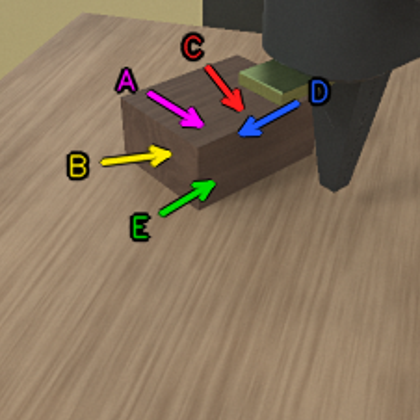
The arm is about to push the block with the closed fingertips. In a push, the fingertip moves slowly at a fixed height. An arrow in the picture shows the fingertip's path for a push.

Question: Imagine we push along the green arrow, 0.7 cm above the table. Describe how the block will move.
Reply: It slides, and turns counterclockwise by about 10° (seen from above).
